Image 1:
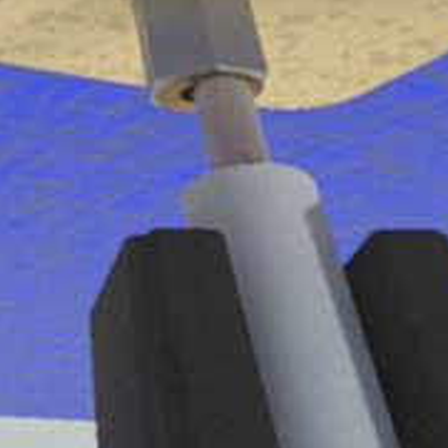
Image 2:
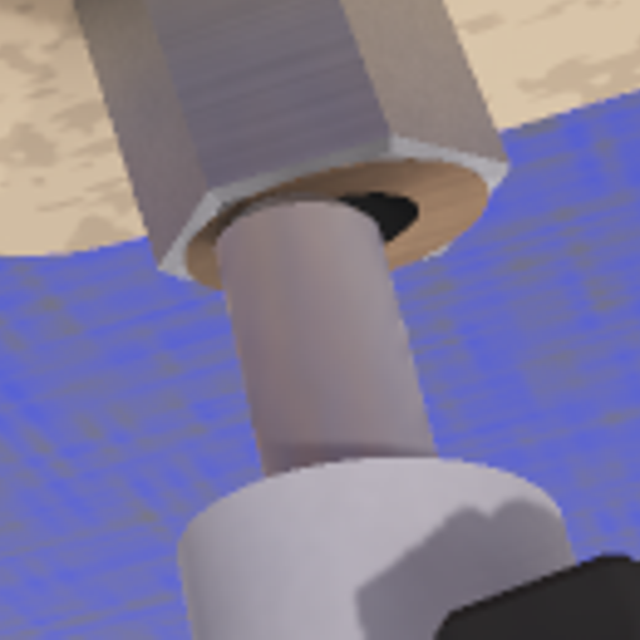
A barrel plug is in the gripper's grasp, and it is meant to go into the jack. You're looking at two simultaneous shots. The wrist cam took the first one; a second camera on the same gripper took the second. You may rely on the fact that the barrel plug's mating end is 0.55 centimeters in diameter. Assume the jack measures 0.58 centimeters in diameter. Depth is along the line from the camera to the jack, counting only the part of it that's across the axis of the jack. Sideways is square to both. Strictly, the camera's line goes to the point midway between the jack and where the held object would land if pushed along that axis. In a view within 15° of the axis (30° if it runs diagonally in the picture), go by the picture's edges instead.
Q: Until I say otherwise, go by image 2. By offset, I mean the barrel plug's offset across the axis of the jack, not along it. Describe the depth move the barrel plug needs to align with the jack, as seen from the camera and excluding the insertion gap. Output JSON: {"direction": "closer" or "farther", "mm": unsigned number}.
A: {"direction": "farther", "mm": 3}
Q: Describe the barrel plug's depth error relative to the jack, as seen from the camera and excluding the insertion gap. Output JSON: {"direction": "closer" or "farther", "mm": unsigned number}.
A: {"direction": "closer", "mm": 3}
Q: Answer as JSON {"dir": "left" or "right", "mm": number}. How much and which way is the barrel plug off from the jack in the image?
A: {"dir": "left", "mm": 1}
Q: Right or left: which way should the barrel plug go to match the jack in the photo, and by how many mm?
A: Right, 1 mm
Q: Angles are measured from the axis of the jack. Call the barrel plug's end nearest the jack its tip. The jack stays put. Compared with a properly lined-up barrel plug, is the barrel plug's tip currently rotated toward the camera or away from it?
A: The tip is rotated 8° away from the camera.
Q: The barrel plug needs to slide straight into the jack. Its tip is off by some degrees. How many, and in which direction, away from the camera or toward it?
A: 8 degrees, away from the camera.
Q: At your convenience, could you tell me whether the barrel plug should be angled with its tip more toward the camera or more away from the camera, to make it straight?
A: Toward
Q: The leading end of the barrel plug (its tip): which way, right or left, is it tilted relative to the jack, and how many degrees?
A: Right, 6°
